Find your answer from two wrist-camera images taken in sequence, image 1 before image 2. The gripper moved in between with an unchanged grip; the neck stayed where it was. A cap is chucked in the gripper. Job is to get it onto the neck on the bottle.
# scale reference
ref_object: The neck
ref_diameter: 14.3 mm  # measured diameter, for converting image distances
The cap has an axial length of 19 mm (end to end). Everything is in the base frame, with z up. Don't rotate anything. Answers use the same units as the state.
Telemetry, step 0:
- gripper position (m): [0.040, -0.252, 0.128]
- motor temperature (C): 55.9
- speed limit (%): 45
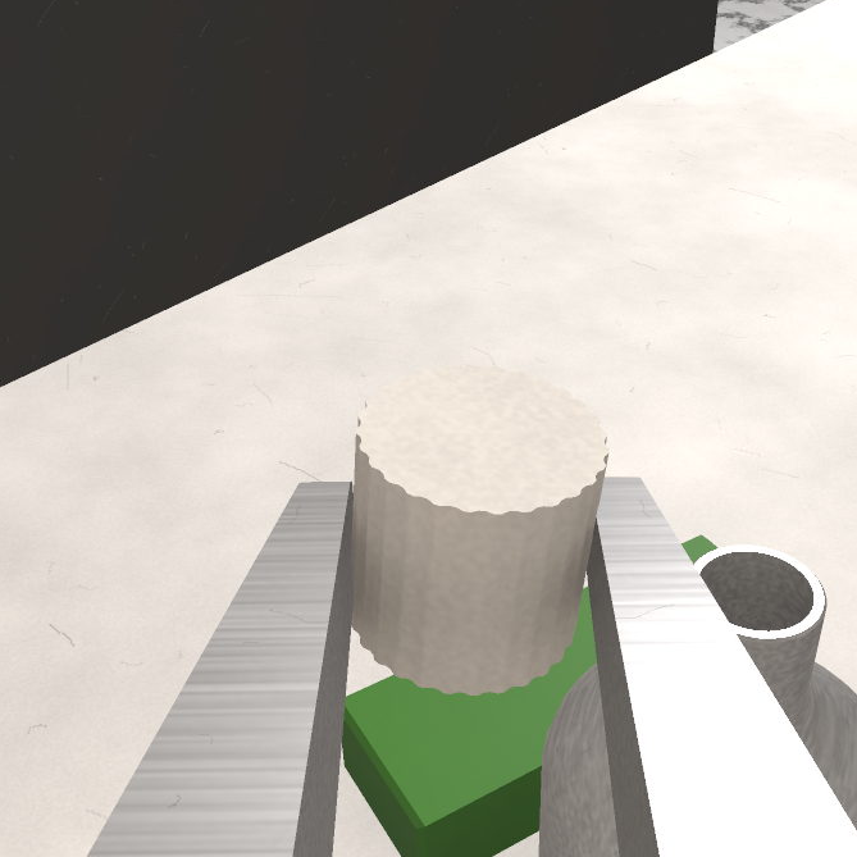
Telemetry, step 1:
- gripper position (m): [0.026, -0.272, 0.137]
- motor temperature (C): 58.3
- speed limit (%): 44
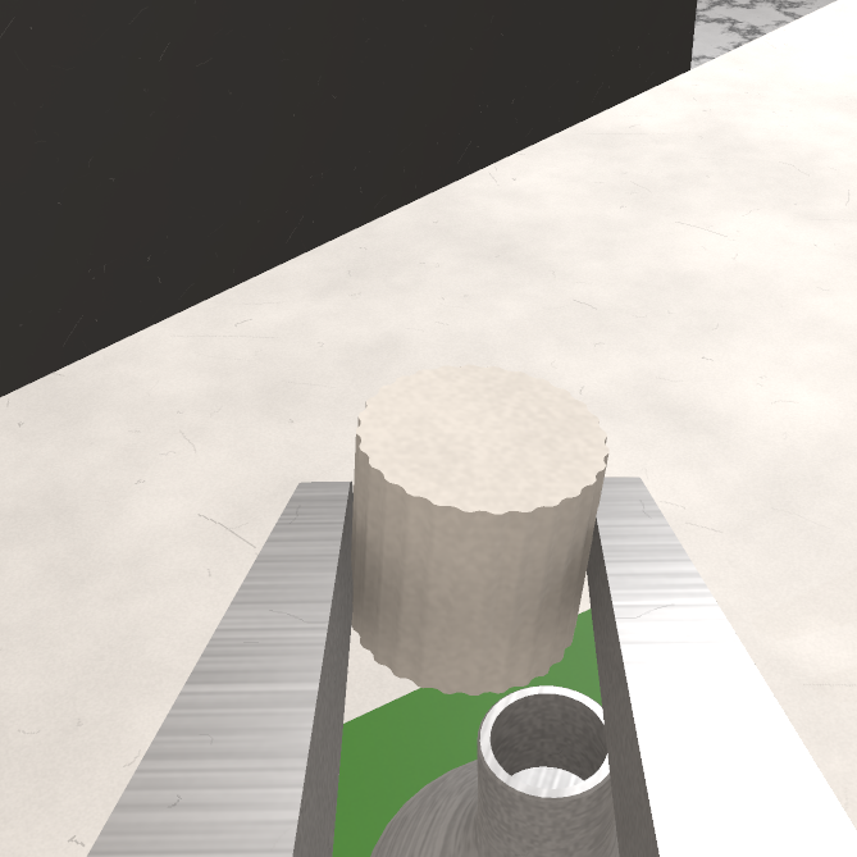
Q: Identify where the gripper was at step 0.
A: [0.040, -0.252, 0.128]
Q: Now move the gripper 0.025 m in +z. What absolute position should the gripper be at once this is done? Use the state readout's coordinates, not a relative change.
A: [0.026, -0.272, 0.162]
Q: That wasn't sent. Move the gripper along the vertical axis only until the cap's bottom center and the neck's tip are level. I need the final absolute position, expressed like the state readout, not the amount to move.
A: [0.026, -0.272, 0.119]
